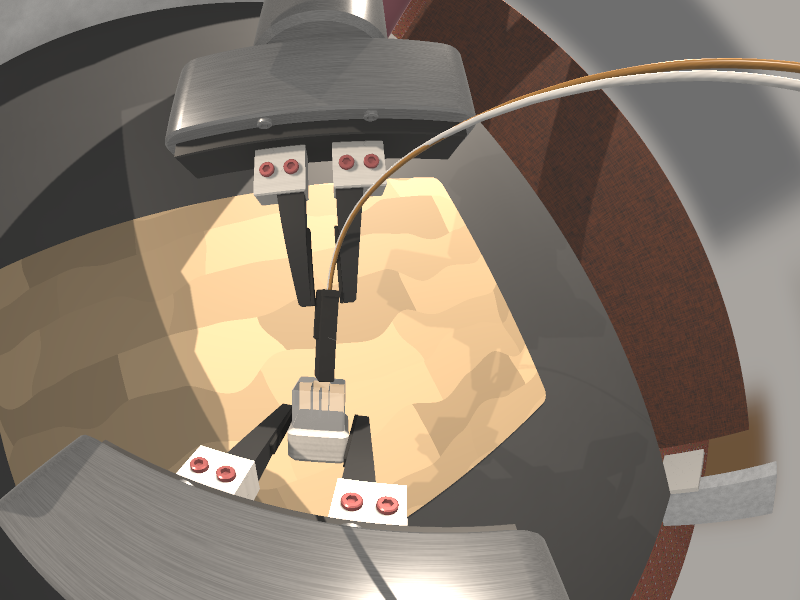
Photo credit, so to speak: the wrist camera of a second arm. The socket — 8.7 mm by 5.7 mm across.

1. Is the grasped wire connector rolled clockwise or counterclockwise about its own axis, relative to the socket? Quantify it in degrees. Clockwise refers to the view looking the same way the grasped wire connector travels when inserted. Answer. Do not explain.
14 deg counterclockwise

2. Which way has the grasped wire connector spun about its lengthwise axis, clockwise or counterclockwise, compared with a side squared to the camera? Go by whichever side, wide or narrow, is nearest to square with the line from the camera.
counterclockwise

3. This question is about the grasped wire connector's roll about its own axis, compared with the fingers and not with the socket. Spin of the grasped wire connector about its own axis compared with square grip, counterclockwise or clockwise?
counterclockwise

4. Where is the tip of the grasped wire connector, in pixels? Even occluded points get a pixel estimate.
[324, 379]

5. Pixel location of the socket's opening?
[320, 384]

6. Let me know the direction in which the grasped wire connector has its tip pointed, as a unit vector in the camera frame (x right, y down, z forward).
[-0.07, 1.00, -0.03]

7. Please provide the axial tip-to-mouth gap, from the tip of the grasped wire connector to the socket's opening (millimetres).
2.2

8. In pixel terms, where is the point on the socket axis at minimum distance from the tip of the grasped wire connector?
[321, 377]

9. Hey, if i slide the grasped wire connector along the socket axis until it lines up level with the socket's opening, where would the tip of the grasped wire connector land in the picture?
[323, 385]
